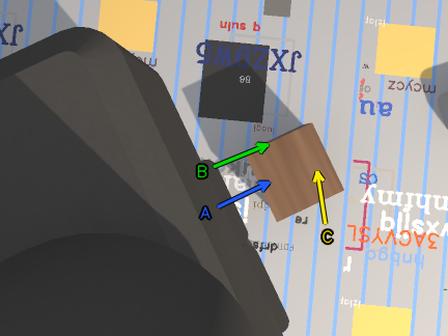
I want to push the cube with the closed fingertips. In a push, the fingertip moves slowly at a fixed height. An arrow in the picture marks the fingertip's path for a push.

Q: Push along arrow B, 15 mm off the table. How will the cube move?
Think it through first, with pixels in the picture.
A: The push goes from [214, 166] to [266, 145].
In the picture, it goes mostly right.
The center of mass is at [290, 169].
The push's line passes above the center of mass.
Pushing right, above the center of mass, turns it clockwise.
Answer: It slides, and turns clockwise by about 30° (seen from above).
